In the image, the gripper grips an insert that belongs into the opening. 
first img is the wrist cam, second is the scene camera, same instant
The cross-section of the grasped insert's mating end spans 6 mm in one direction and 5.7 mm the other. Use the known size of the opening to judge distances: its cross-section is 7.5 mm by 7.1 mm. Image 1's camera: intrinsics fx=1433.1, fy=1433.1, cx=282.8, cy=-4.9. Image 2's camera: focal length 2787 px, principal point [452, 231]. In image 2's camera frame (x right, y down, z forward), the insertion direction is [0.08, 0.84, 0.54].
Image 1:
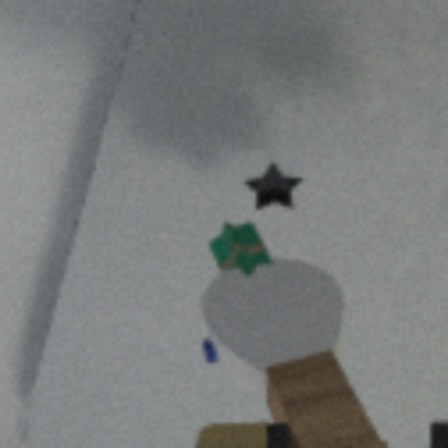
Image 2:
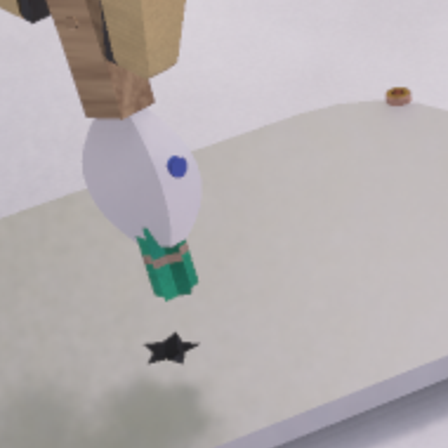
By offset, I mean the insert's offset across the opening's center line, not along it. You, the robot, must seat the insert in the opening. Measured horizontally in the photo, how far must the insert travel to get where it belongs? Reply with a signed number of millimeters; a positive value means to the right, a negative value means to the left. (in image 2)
-2.2 mm
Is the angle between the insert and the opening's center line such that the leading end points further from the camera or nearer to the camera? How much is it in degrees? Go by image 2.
Nearer, 14°
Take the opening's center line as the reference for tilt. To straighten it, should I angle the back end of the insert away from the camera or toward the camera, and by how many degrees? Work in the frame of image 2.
Toward the camera, 14 degrees
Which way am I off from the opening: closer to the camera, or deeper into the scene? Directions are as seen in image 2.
Closer to the camera.
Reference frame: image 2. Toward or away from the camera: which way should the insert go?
Away from the camera
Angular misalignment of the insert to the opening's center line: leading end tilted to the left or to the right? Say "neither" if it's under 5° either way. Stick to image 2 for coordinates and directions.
Right
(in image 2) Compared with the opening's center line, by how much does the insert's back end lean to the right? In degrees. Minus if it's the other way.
-8
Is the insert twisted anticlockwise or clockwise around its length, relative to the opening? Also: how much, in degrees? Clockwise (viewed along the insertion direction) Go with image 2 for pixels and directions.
Anticlockwise, 19°
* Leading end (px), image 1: [232, 237]
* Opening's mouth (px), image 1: [273, 188]
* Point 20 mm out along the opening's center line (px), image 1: [279, 285]
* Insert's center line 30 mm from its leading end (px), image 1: [314, 410]
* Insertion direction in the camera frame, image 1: [-0.04, -0.45, 0.89]
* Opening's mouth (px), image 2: [169, 349]
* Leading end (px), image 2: [177, 292]
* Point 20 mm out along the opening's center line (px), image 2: [148, 221]
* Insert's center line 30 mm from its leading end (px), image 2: [109, 74]
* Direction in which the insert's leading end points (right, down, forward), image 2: [0.25, 0.91, 0.32]
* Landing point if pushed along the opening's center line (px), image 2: [189, 368]
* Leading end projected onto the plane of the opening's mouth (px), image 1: [231, 181]
